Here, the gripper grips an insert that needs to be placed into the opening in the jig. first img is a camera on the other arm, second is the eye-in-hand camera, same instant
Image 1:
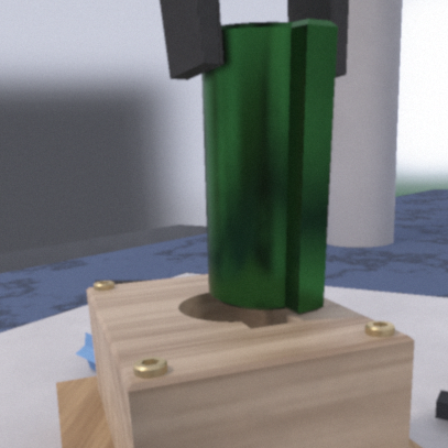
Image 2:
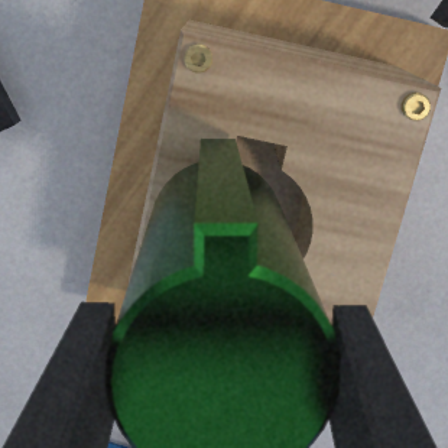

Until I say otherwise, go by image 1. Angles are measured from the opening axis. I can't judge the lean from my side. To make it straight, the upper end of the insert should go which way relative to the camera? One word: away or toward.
away
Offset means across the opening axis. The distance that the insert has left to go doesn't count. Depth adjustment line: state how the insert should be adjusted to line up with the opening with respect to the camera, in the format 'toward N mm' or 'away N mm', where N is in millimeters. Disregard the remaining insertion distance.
toward 1 mm
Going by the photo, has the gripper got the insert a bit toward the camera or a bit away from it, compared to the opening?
A bit away from the camera, 1 mm.
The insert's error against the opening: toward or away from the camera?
Away
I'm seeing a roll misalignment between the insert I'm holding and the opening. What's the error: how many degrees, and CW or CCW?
11.7° CCW
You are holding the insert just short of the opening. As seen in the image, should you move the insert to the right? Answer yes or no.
No
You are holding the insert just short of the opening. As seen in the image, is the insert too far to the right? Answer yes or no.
Yes
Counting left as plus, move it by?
7 mm
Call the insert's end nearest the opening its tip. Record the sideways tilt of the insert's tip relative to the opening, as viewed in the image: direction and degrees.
Left, 1.7°
